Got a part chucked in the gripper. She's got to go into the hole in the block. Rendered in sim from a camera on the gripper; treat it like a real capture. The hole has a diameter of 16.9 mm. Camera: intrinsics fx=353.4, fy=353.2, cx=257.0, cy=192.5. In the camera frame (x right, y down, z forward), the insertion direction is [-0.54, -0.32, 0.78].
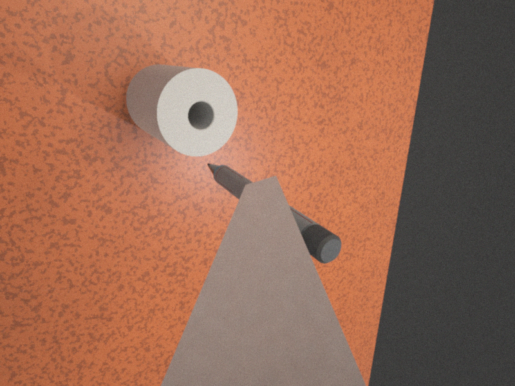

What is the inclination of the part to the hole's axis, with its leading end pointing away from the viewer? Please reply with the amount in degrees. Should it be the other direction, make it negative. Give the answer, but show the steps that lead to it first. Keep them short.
If it were straight, the part would be seen about 30° from end-on
It's seen about 26° from end-on
Its tail end leans 30 - 26 = 4° toward the viewer, so its leading end points away from the viewer
Answer: 4
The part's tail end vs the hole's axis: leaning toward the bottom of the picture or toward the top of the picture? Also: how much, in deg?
down, 2°
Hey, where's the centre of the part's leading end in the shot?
(207, 164)
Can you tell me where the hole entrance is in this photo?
(201, 115)
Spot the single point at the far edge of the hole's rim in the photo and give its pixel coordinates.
(212, 121)
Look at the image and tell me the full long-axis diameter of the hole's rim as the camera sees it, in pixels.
28 px
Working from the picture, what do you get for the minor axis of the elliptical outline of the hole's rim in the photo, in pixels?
25 px
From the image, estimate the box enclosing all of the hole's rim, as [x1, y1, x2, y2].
[188, 101, 213, 129]
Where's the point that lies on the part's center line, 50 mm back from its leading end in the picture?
(249, 193)
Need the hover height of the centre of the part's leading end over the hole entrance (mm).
26.8 mm
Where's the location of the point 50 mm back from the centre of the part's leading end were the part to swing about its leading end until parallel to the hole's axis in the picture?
(256, 192)
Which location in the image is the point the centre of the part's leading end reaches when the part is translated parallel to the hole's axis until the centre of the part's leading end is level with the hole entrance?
(189, 153)
